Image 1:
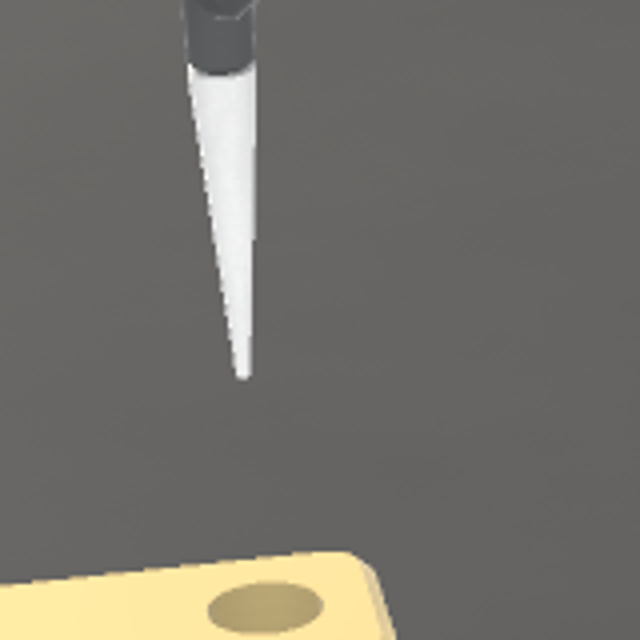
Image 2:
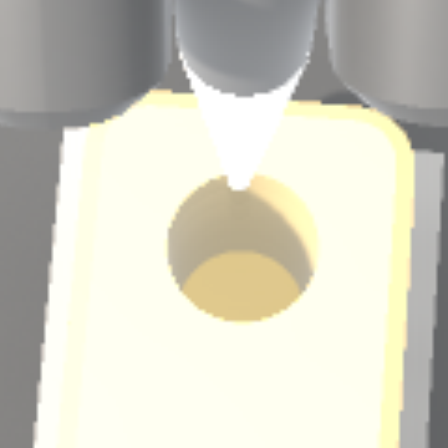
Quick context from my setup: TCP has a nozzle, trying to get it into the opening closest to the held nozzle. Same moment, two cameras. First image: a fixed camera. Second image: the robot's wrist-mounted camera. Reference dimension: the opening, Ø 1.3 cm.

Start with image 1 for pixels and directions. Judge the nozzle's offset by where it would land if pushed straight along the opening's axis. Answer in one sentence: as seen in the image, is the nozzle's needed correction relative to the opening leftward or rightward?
Its needed correction is rightward.
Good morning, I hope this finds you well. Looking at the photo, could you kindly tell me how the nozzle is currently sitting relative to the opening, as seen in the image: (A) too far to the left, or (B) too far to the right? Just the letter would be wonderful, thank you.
A
